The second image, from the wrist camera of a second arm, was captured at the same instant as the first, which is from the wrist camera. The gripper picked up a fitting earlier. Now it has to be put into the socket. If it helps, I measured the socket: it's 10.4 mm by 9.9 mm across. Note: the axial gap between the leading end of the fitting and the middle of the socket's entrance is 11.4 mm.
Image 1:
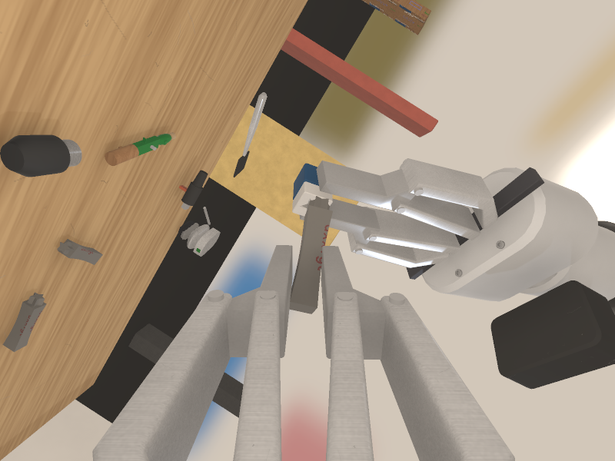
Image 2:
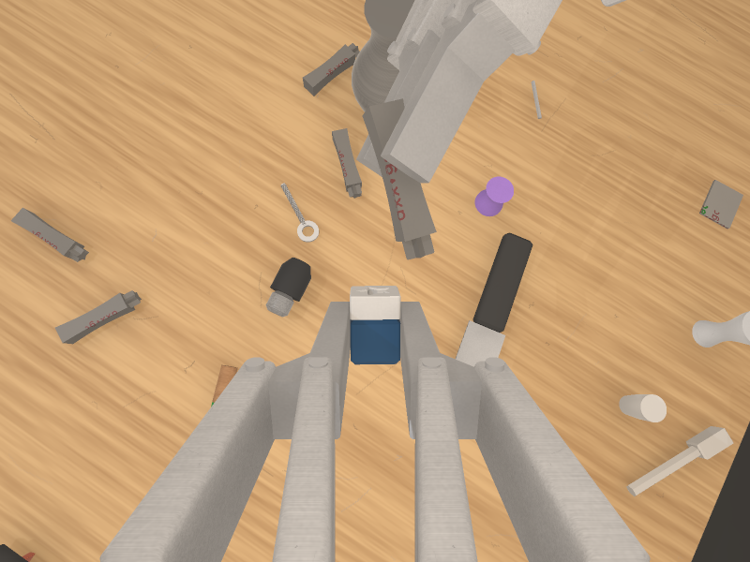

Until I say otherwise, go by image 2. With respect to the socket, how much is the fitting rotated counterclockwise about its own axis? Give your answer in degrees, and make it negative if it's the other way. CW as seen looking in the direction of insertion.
12.5
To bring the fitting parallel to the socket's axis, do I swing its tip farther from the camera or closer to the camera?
Farther
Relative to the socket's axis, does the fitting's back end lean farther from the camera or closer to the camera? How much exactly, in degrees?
1.8° farther
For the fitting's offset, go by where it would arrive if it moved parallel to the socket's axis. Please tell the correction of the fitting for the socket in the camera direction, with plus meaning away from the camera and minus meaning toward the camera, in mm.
-4.3 mm
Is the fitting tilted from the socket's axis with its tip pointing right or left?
Right
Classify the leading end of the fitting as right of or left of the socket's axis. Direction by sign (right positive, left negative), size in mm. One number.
15.5
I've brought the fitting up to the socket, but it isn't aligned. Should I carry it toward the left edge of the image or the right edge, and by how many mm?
The left edge, 15.5 mm
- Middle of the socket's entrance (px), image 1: [312, 207]
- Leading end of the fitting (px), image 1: [320, 201]
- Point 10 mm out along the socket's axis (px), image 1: [312, 221]
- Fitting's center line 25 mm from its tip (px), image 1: [311, 250]
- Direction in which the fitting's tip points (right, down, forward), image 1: [0.17, -0.87, 0.45]
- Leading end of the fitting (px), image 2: [420, 255]
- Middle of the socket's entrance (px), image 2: [374, 290]
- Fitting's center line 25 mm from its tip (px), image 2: [401, 183]
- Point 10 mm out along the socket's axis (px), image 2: [374, 261]
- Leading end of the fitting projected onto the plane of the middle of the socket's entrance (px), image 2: [420, 288]
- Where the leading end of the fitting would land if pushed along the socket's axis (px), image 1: [320, 184]
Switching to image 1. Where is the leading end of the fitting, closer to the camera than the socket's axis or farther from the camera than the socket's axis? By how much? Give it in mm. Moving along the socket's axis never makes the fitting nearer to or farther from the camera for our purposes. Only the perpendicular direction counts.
15.6 mm closer
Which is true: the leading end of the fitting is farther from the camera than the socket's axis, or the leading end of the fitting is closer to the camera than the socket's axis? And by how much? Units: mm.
15.6 mm closer
